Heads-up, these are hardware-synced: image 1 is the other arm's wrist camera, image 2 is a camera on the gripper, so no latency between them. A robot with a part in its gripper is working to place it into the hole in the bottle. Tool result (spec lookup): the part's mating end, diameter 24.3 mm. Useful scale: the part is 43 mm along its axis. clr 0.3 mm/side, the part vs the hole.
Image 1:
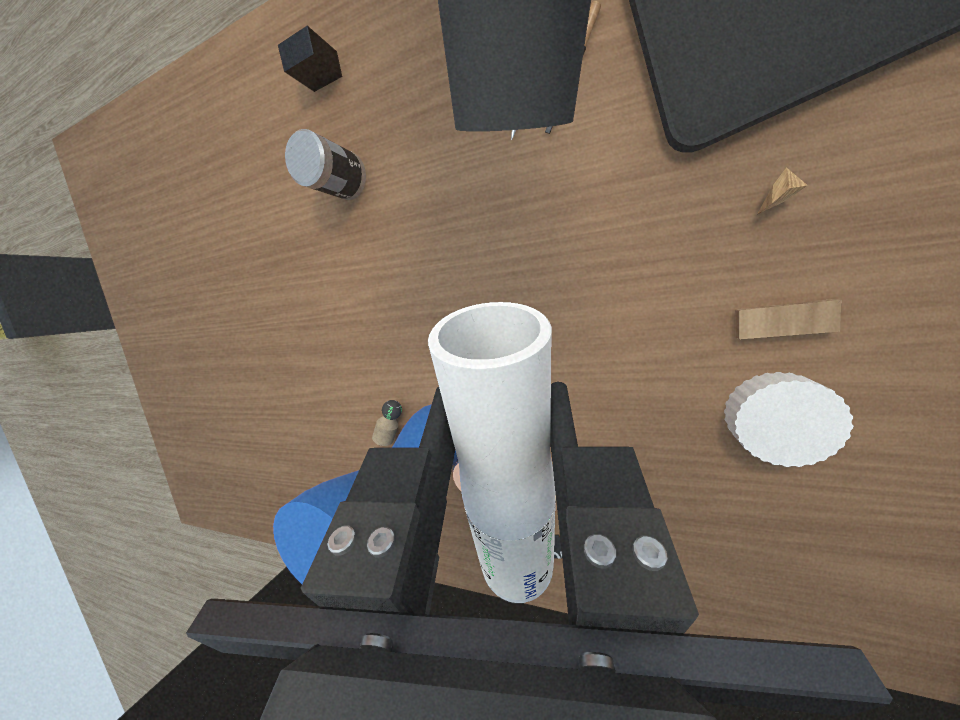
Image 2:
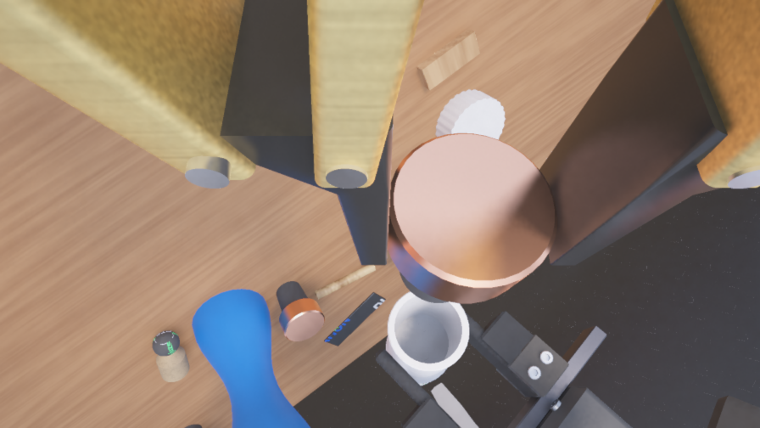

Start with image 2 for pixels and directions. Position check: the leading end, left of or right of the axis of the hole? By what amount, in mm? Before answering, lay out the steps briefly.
Leading end at (435, 265), hole at (428, 327)
Gap along the axis ≈ 39.3 mm
Pushed straight in, it lands at (426, 296)
Its miss has a component of 0.2 px left
Scale that way ≈ 2.7 px/mm
Offset = 0.2 / 2.7 = 0.1 mm
=> Left, 0.1 mm

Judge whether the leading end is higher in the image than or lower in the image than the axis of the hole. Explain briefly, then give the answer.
Leading end at (435, 265), hole at (428, 327)
Gap along the axis ≈ 39.3 mm
Pushed straight in, it lands at (426, 296)
Its miss has a component of 31.8 px up in the image
Scale that way ≈ 2.72 px/mm
Offset = 31.8 / 2.72 = 11.7 mm
=> Higher
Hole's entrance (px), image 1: (488, 329)
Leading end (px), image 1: (513, 124)
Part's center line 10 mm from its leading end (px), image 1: (513, 51)
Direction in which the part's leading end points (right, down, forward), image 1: [0.06, 0.77, 0.64]
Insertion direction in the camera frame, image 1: [0.12, 0.80, 0.58]
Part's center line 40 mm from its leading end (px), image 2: (470, 207)
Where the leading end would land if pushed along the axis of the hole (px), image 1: (522, 311)

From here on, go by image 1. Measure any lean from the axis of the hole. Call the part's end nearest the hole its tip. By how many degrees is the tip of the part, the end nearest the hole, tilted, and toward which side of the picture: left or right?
4° to the left

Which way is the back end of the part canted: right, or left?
It's canted right.
